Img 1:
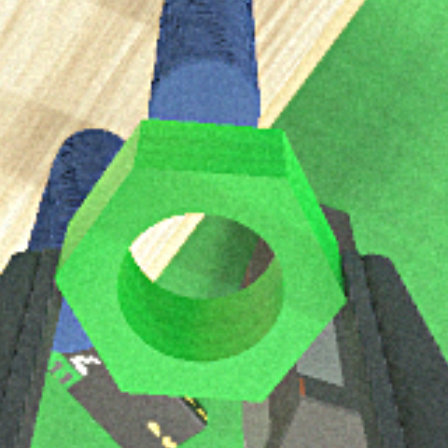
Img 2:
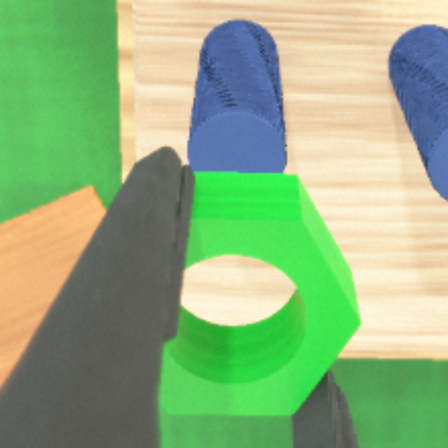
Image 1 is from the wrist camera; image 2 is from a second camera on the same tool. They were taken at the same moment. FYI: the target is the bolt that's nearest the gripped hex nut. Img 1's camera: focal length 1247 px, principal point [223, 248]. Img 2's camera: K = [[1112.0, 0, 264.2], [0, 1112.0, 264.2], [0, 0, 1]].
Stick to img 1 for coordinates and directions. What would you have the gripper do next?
It's lined up and straight, so slide it straight on.
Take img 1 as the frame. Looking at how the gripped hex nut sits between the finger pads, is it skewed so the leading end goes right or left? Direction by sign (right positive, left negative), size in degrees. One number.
+1
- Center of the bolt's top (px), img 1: [204, 113]
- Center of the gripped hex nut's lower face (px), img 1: [203, 231]
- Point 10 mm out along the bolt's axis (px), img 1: [203, 139]
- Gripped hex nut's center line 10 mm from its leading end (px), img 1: [201, 273]
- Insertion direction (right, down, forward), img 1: [0.00, -0.44, 0.90]
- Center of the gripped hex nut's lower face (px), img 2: [233, 266]
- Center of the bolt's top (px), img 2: [237, 158]
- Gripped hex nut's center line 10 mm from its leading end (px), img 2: [232, 306]
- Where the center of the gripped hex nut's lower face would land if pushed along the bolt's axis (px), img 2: [235, 156]
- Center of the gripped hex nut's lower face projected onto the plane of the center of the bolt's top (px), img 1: [207, 113]
